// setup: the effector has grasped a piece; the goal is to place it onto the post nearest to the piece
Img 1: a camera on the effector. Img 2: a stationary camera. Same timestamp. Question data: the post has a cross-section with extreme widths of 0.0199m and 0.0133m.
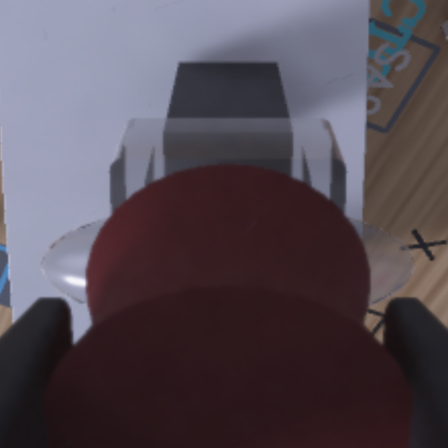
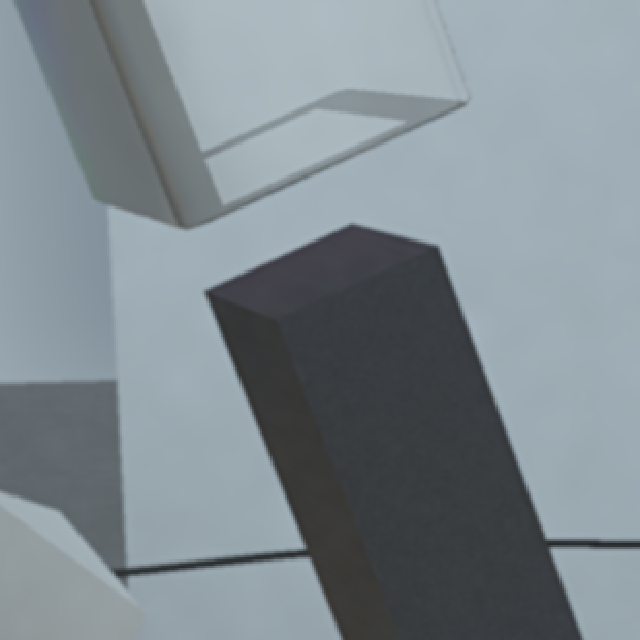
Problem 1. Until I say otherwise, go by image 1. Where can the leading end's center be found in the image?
(228, 194)
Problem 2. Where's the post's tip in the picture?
(228, 173)
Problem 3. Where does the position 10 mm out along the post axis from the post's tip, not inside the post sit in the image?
(228, 195)
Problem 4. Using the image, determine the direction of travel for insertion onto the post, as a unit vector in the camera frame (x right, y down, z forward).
[0.00, -0.20, 0.98]
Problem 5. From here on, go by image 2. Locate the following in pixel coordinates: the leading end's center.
(272, 154)
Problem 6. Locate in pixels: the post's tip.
(315, 269)
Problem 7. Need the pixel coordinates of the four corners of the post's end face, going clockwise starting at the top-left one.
(203, 290), (351, 223), (438, 245), (276, 319)
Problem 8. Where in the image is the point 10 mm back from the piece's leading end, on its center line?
(224, 31)
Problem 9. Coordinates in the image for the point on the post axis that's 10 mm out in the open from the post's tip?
(269, 148)
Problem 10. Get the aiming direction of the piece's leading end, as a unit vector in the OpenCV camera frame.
[0.39, 0.88, 0.26]
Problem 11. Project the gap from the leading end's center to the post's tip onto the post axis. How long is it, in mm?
9.5 mm
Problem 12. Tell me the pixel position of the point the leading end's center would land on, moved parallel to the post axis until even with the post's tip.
(315, 269)
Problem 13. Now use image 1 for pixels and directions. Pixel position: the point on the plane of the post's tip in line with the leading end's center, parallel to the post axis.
(228, 173)
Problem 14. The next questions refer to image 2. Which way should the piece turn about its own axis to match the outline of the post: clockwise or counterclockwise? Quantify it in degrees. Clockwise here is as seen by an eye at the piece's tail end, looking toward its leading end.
0.0 degrees
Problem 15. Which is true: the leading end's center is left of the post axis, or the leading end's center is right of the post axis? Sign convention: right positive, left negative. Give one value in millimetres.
0.0
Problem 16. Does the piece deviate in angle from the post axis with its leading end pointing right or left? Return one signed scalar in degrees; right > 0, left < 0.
0.0
